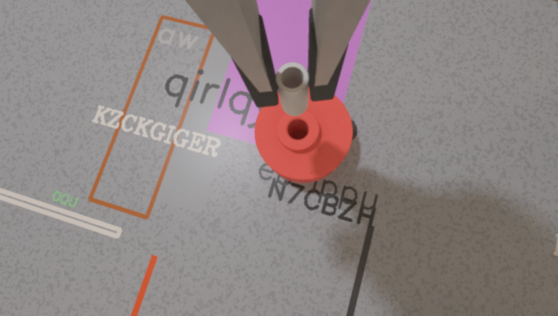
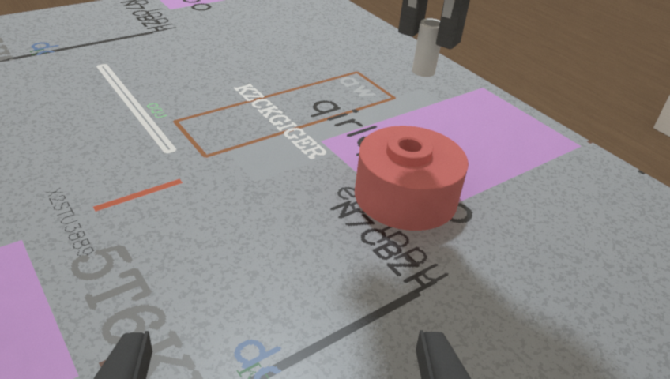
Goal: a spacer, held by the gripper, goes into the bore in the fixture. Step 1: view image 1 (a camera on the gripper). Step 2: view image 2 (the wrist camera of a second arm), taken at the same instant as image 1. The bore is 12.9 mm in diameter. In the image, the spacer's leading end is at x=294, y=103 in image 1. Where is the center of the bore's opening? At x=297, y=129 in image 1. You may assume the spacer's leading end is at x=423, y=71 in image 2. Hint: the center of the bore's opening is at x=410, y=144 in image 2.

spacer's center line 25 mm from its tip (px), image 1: x=292, y=78
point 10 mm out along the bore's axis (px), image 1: x=297, y=124
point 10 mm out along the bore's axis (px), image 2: x=413, y=129
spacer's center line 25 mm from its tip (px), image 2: x=432, y=24
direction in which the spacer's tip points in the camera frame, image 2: [-0.07, 0.78, 0.62]
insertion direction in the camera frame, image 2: [-0.08, 0.78, 0.62]
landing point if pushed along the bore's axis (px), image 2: x=409, y=144
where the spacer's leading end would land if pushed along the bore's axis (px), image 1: x=297, y=129
